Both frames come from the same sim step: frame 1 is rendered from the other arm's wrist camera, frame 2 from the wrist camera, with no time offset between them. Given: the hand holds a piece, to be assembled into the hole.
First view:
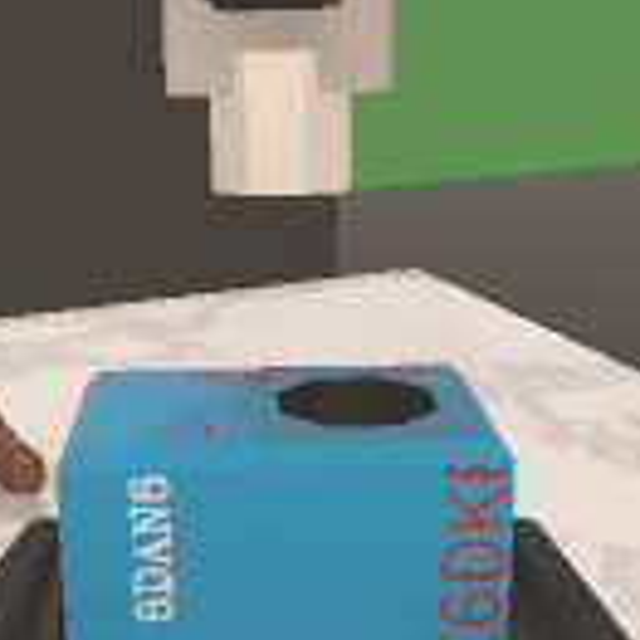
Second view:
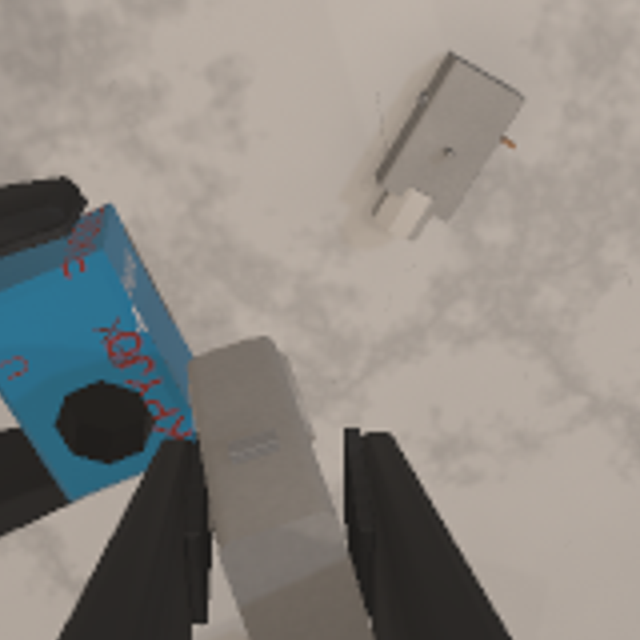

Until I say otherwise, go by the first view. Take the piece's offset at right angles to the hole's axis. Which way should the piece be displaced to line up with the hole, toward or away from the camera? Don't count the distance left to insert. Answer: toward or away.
toward
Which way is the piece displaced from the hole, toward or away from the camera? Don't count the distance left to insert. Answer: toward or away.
away
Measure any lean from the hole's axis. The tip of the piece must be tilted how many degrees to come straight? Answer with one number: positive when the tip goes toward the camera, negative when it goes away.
-5°
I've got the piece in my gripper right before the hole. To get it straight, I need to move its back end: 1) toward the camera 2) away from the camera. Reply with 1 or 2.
1
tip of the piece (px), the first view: (283, 190)
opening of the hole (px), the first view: (356, 400)
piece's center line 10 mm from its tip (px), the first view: (281, 59)
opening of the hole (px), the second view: (105, 423)
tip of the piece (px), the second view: (242, 386)
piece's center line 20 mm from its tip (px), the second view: (271, 492)
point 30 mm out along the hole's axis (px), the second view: (82, 597)
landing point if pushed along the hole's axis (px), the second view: (237, 335)
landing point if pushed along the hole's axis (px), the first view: (283, 331)
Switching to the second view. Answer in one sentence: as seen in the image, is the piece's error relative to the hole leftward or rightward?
Its error is rightward.
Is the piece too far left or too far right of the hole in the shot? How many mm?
Right, 14.8 mm
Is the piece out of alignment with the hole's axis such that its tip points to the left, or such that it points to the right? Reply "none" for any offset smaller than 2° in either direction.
left
